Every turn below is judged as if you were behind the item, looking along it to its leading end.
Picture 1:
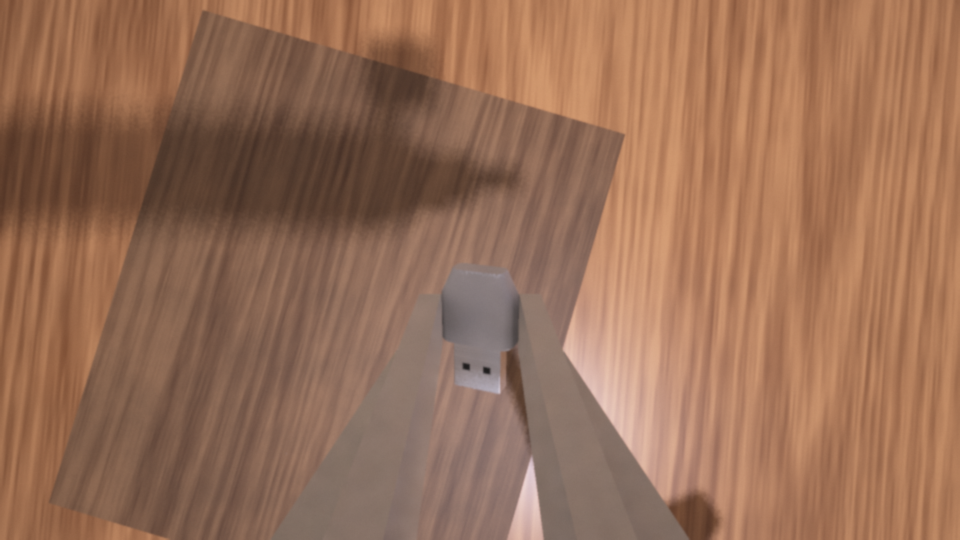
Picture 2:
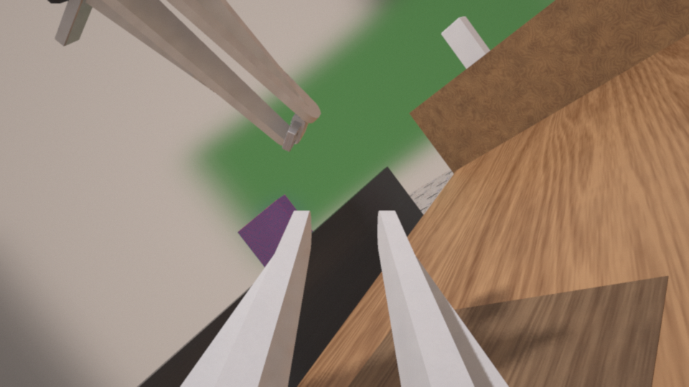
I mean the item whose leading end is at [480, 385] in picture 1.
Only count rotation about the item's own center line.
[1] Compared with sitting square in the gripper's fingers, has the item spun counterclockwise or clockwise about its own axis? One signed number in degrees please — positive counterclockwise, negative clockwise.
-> -23
